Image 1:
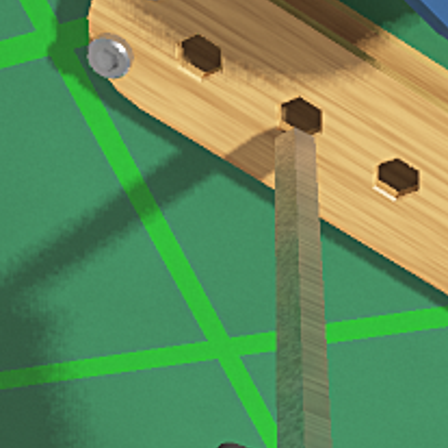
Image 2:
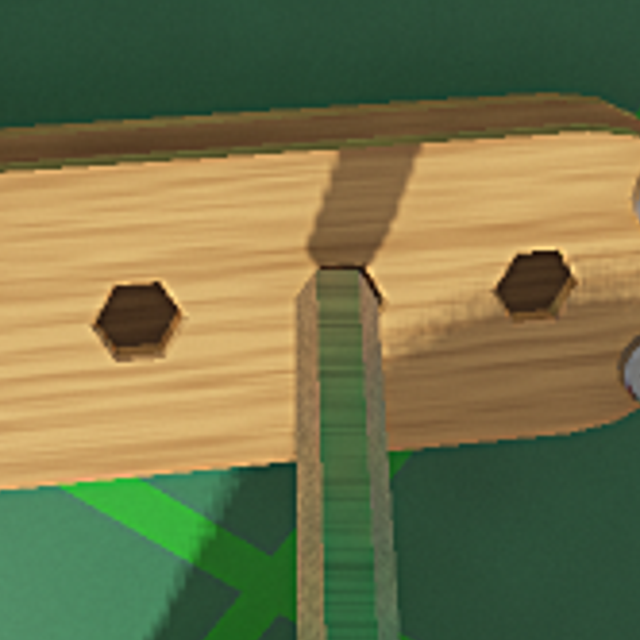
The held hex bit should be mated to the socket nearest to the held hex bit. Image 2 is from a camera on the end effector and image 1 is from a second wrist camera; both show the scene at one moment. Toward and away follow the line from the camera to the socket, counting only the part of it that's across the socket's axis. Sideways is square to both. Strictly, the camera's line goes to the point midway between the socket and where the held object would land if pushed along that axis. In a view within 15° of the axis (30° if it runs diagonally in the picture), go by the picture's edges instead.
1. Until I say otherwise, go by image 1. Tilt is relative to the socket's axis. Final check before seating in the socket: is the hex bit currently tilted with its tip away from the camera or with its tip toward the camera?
It is tilted with its tip 7° away from the camera.
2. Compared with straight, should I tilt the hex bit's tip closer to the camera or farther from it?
Closer to the camera.
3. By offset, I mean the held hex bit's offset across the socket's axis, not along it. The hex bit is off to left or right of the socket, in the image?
Right
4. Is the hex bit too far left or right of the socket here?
right
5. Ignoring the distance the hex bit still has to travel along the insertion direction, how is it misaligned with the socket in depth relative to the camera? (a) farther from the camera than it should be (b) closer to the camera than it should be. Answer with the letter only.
a
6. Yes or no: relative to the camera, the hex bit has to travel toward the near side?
Yes
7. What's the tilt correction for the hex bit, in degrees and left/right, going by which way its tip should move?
13° right
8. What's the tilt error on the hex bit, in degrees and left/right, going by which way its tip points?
13° left
